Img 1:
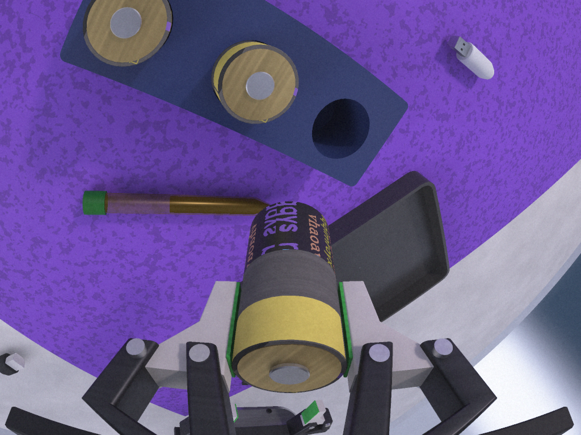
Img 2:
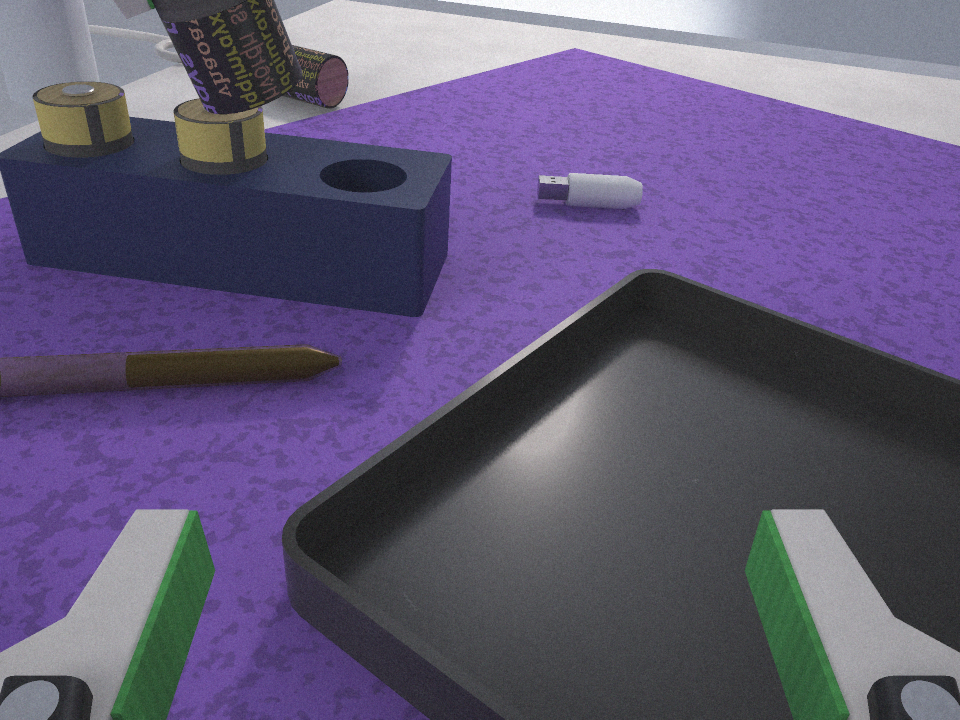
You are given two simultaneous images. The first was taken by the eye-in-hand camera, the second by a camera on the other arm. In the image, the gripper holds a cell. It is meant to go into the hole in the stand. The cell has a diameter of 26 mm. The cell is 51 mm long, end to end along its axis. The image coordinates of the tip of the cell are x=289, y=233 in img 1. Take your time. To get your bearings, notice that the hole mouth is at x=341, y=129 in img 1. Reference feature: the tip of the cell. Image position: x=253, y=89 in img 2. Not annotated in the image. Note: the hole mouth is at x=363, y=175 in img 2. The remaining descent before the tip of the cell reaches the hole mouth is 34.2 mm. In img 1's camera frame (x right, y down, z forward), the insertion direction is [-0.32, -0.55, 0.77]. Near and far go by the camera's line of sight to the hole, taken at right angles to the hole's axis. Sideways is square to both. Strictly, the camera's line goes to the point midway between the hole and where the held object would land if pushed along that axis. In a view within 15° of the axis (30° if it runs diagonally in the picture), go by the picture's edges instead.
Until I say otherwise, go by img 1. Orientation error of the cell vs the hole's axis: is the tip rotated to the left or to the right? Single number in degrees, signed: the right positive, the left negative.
15
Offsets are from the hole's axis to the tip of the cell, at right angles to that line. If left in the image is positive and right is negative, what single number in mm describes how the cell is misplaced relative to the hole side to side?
+40 mm
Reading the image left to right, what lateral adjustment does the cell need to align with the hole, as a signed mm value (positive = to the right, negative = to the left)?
+40 mm
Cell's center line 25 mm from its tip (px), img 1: x=289, y=290
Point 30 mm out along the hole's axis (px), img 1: x=380, y=159
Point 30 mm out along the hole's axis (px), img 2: x=361, y=76
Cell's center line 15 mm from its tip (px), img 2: x=227, y=30
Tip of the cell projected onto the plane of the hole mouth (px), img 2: x=265, y=215
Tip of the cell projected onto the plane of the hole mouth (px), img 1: x=263, y=185
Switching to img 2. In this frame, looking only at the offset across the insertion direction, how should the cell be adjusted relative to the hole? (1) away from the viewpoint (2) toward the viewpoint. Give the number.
1
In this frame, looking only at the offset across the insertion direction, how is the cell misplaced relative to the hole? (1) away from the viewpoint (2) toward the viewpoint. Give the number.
2
